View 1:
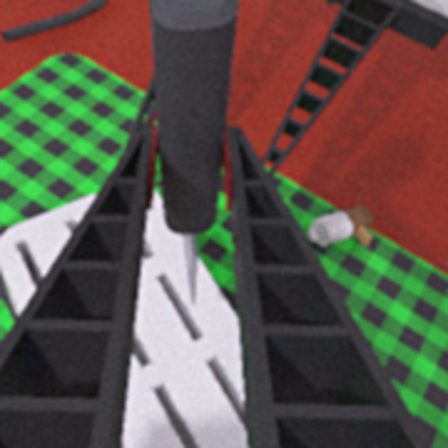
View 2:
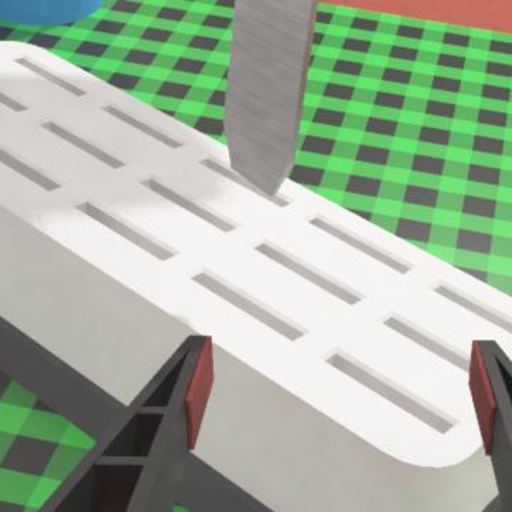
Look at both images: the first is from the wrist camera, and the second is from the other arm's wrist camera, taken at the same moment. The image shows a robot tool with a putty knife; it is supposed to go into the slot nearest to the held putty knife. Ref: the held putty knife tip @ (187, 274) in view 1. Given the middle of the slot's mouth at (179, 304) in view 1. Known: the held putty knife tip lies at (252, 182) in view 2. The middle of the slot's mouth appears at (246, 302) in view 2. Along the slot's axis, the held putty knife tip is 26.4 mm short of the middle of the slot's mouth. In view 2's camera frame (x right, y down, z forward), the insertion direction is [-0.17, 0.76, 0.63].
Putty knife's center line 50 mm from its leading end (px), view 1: (189, 207)
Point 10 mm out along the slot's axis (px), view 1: (181, 291)
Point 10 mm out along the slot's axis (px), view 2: (252, 261)
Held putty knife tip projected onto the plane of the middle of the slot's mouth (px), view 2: (235, 296)

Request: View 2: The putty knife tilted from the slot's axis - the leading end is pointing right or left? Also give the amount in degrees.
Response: Right, 1°

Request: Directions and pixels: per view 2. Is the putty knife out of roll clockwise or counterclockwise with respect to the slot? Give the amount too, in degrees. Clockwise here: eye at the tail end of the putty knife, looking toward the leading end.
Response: Clockwise, 22°
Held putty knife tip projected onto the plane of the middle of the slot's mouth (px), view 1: (183, 310)

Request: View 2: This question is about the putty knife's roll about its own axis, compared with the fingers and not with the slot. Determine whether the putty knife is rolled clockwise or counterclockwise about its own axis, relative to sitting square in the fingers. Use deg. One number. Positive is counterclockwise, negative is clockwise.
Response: 8
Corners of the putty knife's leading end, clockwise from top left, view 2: (231, 168), (234, 168), (274, 196), (271, 197)

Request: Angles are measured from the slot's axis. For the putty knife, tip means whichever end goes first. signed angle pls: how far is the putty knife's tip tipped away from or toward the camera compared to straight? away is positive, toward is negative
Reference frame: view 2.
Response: -9°
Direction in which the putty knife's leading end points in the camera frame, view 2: [-0.16, 0.85, 0.50]

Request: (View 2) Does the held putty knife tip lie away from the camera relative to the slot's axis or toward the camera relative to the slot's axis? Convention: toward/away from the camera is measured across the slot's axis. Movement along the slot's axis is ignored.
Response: Away

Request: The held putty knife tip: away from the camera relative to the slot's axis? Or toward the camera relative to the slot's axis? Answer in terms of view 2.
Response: Away
